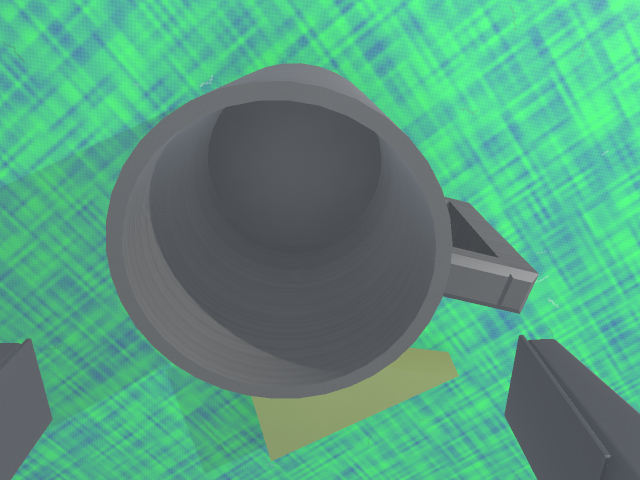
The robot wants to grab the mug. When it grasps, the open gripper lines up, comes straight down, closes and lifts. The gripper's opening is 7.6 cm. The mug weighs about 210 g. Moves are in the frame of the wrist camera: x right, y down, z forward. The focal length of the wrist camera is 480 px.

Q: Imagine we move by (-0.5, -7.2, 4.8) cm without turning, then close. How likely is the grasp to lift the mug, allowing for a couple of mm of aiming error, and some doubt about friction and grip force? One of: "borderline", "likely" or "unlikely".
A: unlikely
